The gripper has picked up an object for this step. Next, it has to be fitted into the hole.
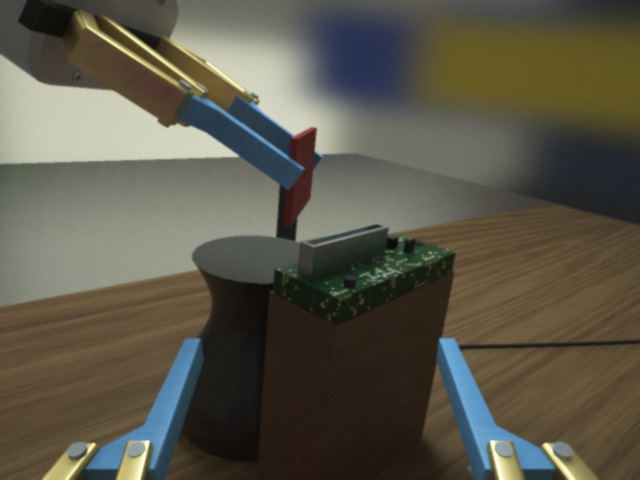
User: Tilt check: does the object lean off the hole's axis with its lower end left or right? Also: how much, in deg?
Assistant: 0.0°
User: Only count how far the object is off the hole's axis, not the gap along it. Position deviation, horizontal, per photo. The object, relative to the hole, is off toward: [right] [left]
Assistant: Left
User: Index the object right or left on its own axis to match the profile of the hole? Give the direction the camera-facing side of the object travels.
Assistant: Left
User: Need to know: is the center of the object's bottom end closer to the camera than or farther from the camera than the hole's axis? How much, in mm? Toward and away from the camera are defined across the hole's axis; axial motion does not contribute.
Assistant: Closer, 11.9 mm
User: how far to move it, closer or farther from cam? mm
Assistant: farther, 11.9 mm
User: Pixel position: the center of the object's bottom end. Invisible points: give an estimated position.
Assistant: [298, 211]
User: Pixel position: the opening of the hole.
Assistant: [347, 233]
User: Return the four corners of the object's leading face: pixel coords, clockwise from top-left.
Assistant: [304, 198], [310, 198], [290, 227], [283, 226]
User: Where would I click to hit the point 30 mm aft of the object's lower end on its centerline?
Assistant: [303, 146]
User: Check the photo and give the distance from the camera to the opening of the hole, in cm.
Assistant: 24.2 cm
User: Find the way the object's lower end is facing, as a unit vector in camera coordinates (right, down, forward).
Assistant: [-0.09, 0.94, 0.31]
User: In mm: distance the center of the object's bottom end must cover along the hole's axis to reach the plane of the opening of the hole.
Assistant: 12.2 mm
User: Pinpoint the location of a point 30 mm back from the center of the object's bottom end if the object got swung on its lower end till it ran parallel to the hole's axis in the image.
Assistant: [303, 146]
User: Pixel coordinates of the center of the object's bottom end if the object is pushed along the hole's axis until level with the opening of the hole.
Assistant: [296, 235]
